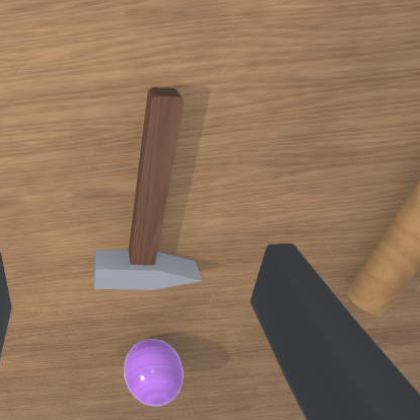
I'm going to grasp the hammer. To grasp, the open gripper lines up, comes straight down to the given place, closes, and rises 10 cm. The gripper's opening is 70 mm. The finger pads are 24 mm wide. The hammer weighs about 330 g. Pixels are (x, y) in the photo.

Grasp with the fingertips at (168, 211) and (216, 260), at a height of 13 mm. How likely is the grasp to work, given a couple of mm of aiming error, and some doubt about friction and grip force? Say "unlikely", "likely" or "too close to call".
unlikely
